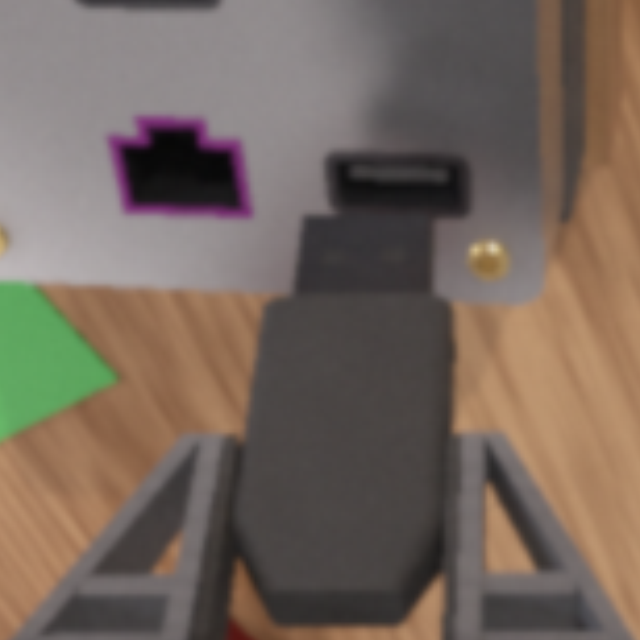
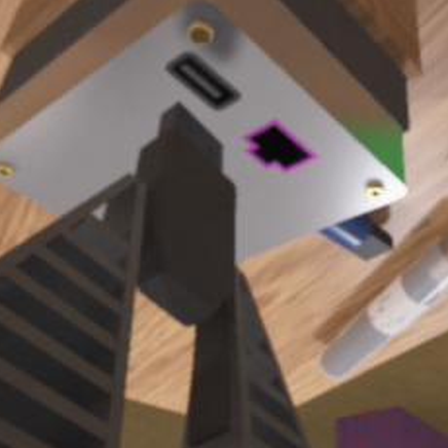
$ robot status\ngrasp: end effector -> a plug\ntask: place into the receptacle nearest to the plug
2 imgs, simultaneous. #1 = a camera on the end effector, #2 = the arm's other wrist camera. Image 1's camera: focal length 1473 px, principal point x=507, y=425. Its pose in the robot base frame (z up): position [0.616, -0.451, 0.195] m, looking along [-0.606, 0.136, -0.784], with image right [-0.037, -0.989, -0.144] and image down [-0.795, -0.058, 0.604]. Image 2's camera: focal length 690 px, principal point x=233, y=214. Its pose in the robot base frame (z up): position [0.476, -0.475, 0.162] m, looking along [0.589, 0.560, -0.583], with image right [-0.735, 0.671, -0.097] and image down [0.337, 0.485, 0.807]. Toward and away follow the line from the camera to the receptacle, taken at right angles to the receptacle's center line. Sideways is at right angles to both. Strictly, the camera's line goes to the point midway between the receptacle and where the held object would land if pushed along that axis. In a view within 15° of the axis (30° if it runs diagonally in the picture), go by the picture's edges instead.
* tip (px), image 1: x=369, y=230
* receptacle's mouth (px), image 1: x=398, y=185
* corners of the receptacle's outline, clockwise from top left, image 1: x=333, y=160, x=458, y=164, x=461, y=209, x=339, y=205
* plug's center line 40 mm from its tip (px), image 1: x=336, y=595
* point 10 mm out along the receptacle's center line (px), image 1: x=376, y=235
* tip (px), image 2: x=192, y=129
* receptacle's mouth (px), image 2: x=204, y=82
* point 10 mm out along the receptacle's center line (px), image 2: x=197, y=121
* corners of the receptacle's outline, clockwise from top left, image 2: x=170, y=68, x=189, y=55, x=236, y=96, x=217, y=107
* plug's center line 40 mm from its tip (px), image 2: x=176, y=293
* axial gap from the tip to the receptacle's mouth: 11.1 mm
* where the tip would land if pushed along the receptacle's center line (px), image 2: x=200, y=86
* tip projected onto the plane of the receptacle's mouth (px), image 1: x=394, y=174

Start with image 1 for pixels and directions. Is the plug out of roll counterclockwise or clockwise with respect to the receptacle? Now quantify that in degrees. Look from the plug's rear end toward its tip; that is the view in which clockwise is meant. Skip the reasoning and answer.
clockwise, 2°

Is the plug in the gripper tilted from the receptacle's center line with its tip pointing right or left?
left

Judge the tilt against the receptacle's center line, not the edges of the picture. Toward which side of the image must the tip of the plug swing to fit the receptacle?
Right

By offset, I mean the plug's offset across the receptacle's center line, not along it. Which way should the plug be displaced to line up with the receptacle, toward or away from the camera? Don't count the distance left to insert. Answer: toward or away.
away

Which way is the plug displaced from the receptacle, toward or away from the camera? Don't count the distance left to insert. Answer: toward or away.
toward

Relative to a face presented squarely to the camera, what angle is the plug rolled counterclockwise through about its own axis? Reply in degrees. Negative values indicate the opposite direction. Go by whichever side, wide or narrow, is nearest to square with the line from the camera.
9

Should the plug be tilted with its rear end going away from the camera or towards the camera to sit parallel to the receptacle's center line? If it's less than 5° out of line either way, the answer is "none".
towards

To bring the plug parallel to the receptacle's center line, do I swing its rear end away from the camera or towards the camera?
towards
